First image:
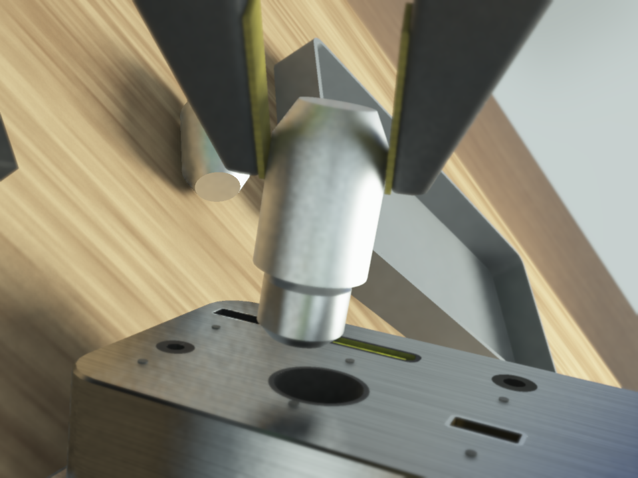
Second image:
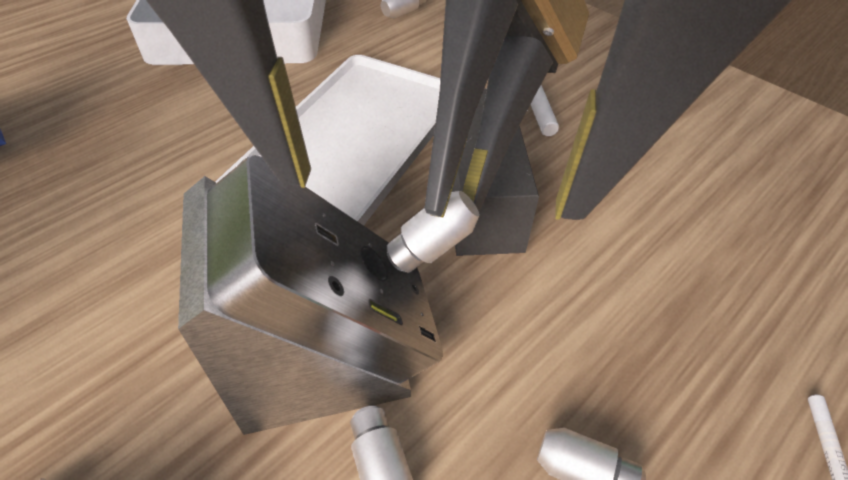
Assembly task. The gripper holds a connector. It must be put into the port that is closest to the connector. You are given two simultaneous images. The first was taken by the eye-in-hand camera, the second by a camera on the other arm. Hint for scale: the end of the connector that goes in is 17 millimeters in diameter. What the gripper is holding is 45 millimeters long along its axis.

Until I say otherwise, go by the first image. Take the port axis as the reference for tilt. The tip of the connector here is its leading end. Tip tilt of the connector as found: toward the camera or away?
As found, the tip is tilted 3° away from the camera.

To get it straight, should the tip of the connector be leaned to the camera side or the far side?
Lean it 3° to the camera side.

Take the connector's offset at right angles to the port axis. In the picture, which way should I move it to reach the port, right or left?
right

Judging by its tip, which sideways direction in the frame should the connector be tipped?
Right

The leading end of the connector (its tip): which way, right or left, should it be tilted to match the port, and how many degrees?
Right, 3°

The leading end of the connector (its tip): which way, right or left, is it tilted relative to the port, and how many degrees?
Left, 3°

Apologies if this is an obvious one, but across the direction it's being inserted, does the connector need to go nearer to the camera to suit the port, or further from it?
nearer

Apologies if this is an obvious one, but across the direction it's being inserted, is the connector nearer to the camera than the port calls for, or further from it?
further
